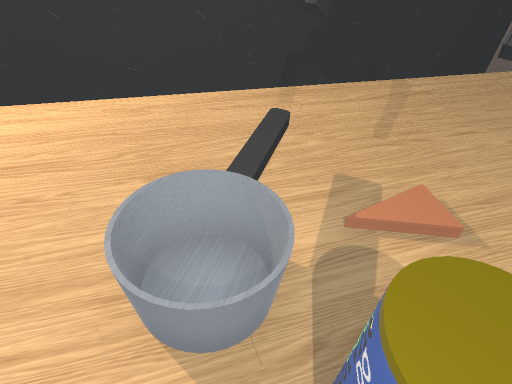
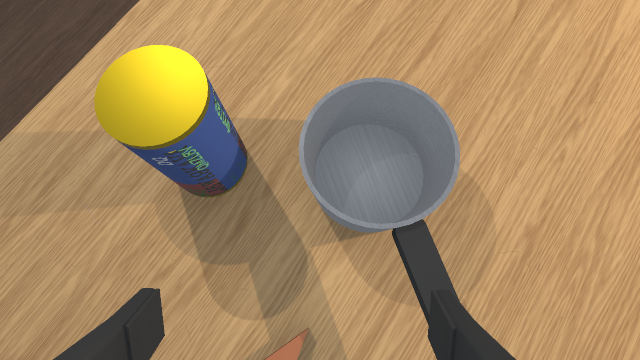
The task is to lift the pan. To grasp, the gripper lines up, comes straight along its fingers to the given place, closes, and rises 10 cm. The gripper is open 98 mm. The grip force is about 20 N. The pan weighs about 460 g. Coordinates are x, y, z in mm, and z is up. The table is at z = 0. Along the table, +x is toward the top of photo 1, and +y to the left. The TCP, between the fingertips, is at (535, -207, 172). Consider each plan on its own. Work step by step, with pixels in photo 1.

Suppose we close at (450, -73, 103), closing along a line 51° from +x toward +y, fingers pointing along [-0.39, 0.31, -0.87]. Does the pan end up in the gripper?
Open fingertips: (71, 175) and (201, 278)
Their height above the table: 103 mm
Way in: clear.
Between the pads: nothing. They close 38 mm short of it.
Answer: No

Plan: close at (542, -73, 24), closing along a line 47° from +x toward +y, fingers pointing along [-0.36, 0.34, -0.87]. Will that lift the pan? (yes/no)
Open fingertips: (145, 181) and (217, 240)
Their height above the table: 24 mm
Way in: a finger hits the pan at (254, 181).
Answer: no

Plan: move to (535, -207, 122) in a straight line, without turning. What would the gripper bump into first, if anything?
Path of the gripper's tip: (399, 28) to (372, 112)
Height above the table: 172 mm to 122 mm
Nothing is in the way.
Answer: Nothing
